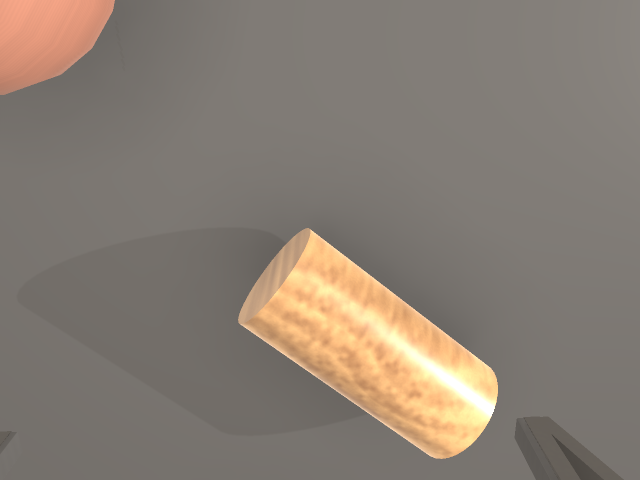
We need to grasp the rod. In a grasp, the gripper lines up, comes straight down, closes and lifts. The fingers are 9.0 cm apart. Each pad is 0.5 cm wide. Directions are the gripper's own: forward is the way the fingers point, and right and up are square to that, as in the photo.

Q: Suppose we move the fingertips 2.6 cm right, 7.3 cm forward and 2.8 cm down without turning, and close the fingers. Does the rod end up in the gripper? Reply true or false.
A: false
